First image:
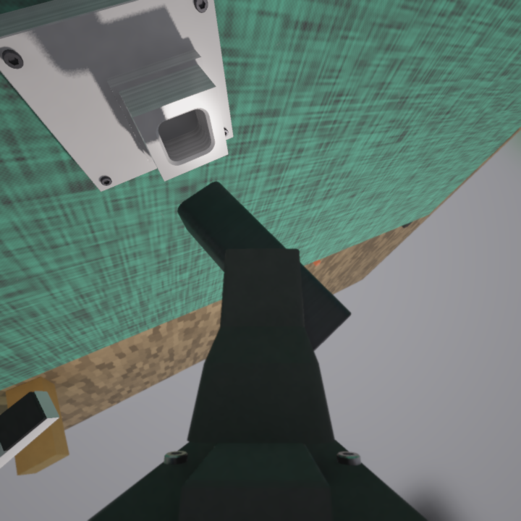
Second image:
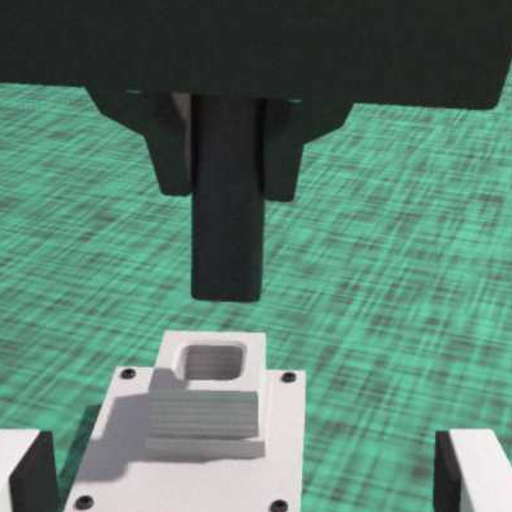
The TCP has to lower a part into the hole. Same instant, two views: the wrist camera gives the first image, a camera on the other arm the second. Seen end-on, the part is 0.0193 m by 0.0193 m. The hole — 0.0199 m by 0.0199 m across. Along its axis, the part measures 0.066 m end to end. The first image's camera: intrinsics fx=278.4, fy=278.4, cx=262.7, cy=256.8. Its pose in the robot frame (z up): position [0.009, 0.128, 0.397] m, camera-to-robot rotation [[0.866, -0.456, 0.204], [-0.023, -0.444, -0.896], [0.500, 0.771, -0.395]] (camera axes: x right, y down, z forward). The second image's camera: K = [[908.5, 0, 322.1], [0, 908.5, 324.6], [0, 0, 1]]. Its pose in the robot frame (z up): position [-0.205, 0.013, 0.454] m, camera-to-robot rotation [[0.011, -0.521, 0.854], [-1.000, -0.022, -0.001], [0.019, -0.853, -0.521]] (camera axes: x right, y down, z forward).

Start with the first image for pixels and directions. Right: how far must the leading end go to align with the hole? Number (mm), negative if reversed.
9.4
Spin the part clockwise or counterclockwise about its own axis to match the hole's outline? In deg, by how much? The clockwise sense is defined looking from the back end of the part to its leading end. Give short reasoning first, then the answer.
Across its leading end, its midline runs from (181, 221) to (222, 193)
Matched to the hole, that would run from (181, 220) to (222, 193)
So it's rolled about 1° counterclockwise
So: clockwise, 1°
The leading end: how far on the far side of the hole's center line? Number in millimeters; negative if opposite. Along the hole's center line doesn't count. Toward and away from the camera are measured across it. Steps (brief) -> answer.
The first image: leading end at (202, 207), hole at (187, 138)
The second image: leading end at (227, 291), hole at (209, 359)
Let g be the gap along the axis, d the offset away from the first image's camera, and s the offset to the right in the first image
s ≈ -9.4 mm
In the first image it looks 22.6 mm out along the axis: 0.64 g + 0.76 d + 0.04 s = 22.6
In the second image it looks 6.1 mm across the axis (right is positive): 1.0 d - 0.03 s = 6.1
Solving: g = 29.0 mm, d = 5.8 mm
So: 5.8
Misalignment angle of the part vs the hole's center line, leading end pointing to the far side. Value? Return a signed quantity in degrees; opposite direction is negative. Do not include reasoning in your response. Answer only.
-4
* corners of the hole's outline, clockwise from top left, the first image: (156, 126), (204, 107), (214, 148), (172, 166)
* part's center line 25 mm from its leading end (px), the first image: (243, 250)
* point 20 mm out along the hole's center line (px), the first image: (208, 170)
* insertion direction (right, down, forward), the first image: [-0.50, -0.77, 0.39]
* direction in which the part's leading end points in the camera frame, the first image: [-0.66, -0.68, 0.31]
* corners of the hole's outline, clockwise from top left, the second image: (181, 341), (244, 342), (238, 378), (172, 377)
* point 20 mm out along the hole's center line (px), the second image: (206, 303)
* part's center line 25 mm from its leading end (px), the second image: (229, 204)
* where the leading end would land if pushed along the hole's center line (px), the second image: (230, 375)
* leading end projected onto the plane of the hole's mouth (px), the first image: (174, 159)
